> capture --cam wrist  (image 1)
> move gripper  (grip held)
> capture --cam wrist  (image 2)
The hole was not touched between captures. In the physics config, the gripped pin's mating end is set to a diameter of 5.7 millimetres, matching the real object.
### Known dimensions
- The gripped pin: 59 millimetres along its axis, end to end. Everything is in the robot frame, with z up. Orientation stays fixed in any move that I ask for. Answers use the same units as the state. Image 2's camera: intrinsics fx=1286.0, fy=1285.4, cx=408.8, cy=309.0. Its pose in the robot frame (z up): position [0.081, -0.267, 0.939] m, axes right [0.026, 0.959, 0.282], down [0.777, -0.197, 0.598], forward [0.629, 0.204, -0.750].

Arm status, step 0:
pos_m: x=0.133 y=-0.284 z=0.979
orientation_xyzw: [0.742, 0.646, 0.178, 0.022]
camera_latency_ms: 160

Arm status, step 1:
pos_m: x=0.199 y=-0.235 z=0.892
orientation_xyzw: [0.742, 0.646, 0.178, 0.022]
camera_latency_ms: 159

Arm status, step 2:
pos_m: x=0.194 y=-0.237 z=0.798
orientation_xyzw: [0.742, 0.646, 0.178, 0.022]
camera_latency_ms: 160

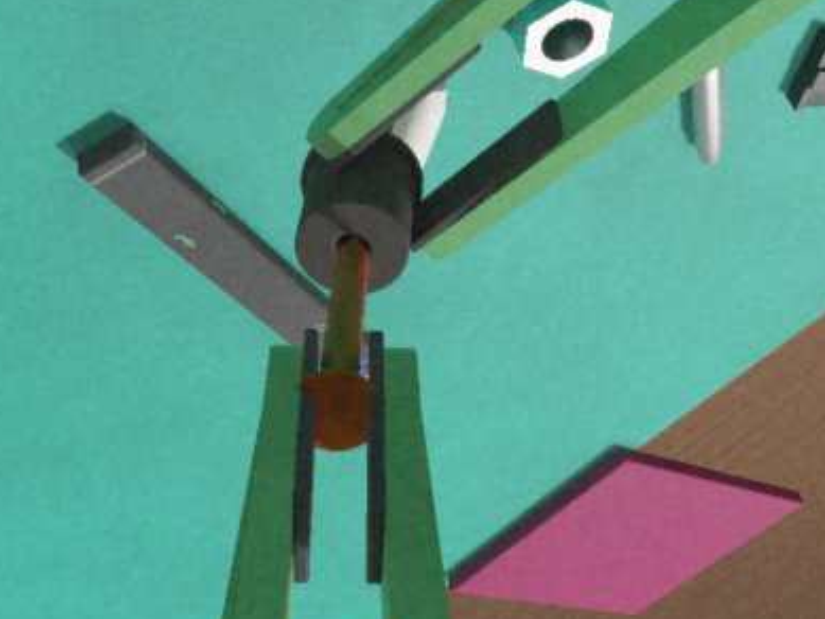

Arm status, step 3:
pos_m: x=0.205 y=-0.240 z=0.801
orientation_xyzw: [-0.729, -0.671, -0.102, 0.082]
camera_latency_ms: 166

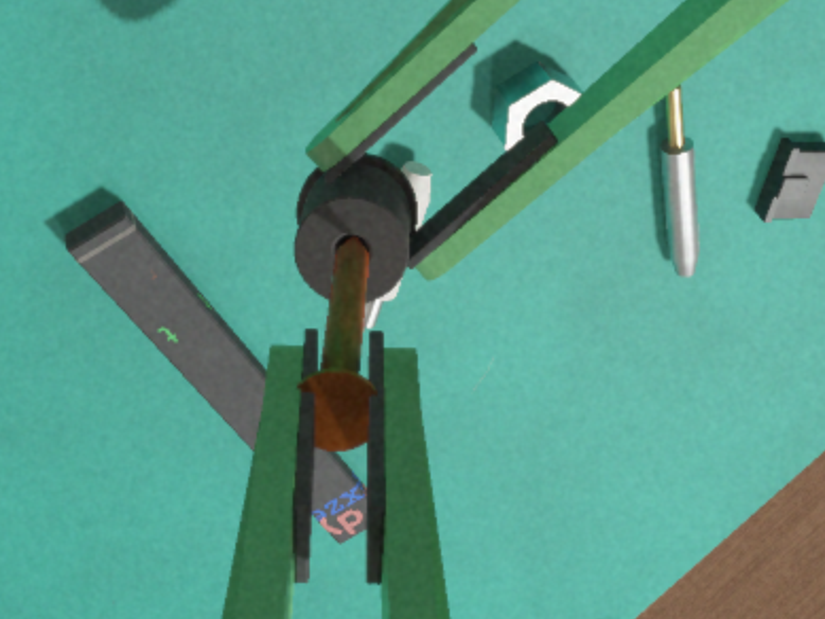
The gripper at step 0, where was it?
x=0.133 y=-0.284 z=0.979
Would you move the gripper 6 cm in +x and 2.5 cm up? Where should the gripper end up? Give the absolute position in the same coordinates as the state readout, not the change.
x=0.265 y=-0.240 z=0.826
